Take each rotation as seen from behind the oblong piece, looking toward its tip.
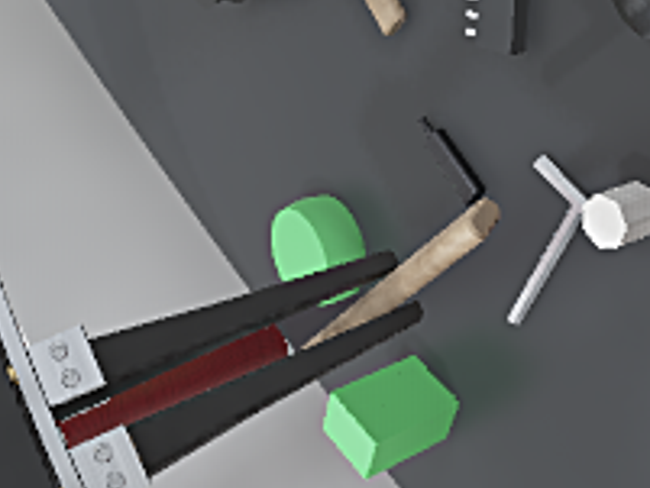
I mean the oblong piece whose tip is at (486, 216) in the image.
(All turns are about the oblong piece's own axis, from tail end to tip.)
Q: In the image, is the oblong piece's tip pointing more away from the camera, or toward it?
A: Toward
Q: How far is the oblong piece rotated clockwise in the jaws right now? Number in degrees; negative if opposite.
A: 24
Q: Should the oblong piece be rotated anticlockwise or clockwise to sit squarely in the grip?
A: Anticlockwise
